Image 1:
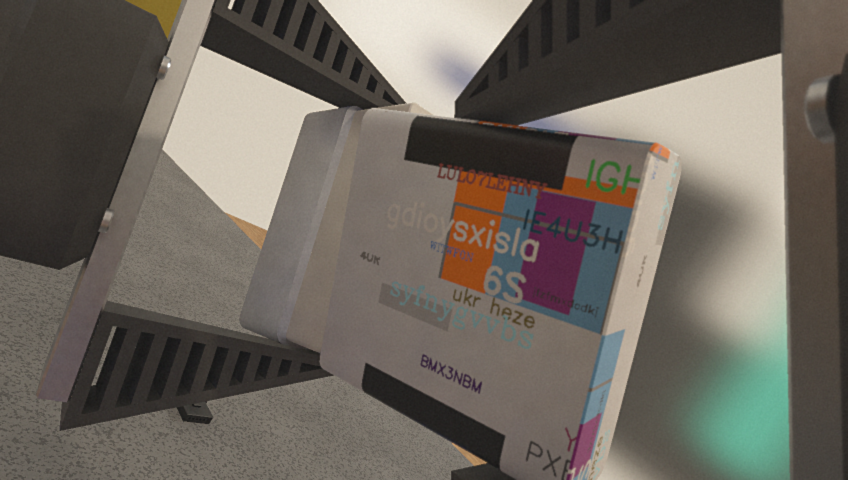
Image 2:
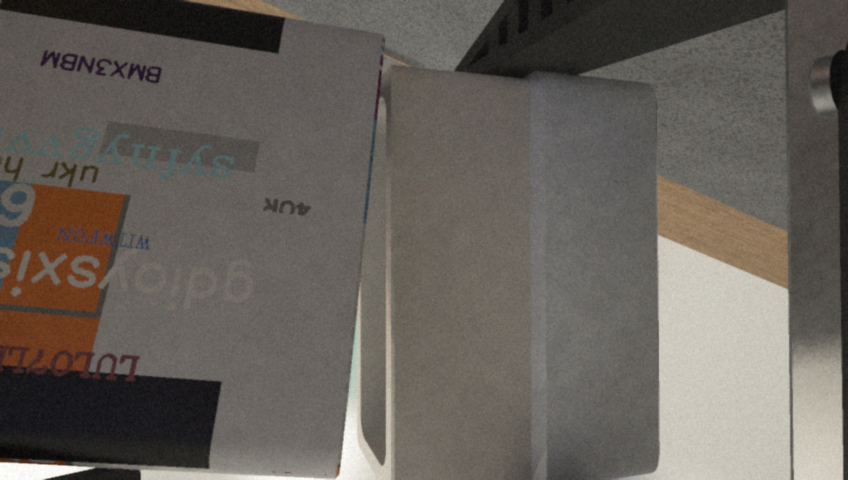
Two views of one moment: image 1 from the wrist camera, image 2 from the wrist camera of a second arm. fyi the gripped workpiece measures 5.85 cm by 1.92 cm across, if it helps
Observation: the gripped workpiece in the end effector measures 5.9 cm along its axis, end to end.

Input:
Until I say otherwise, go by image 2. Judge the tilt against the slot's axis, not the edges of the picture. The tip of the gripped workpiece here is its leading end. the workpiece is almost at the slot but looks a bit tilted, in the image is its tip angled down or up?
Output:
its tip is angled down.
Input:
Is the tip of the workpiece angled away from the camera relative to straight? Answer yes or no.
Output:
no
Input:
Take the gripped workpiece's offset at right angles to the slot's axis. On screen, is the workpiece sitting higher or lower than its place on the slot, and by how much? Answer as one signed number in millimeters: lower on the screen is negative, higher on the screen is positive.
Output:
+5.1 mm
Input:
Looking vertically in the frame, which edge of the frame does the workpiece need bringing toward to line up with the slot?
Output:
The bottom edge
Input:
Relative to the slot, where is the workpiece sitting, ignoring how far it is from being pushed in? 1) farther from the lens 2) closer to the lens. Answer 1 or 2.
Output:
2
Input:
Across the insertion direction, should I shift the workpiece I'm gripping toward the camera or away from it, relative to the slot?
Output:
I should shift it away from the camera.
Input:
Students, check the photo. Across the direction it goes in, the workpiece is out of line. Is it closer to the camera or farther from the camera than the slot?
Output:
Closer
